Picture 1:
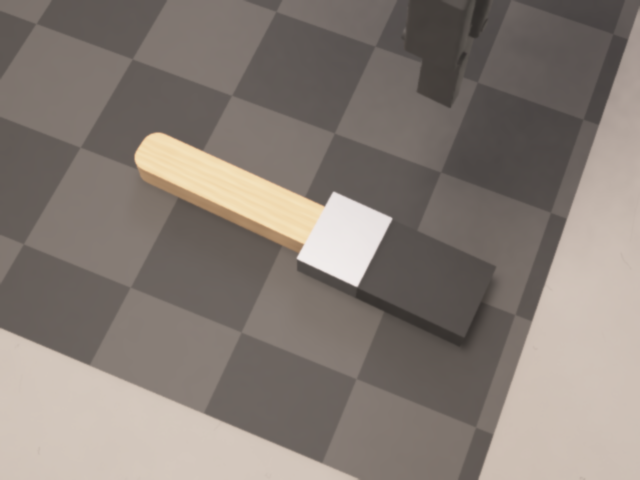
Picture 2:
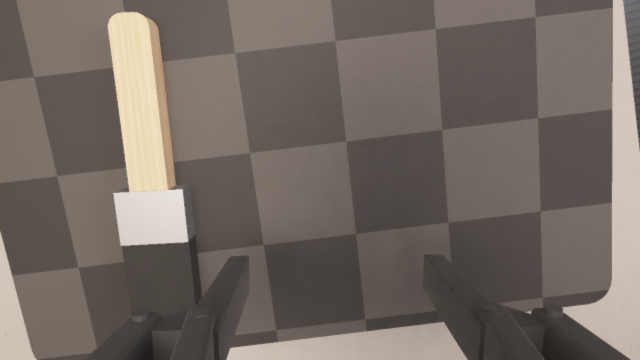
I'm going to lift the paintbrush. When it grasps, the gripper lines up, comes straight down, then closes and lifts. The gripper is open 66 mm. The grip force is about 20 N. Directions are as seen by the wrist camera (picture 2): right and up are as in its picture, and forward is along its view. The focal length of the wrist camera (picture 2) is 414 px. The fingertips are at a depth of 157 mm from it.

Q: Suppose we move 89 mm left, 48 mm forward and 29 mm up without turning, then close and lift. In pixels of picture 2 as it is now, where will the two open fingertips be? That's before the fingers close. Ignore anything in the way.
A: (85, 192) and (219, 192)

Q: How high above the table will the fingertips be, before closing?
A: 4 mm

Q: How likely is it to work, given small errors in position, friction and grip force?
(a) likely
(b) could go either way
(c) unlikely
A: a

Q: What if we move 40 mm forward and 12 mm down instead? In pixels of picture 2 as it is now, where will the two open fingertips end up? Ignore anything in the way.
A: (263, 280) and (402, 279)

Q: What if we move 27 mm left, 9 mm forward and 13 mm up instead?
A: (185, 235) and (350, 234)

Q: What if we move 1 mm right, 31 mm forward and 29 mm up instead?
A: (263, 194) and (408, 193)

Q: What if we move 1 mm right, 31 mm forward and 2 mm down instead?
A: (264, 262) and (409, 261)
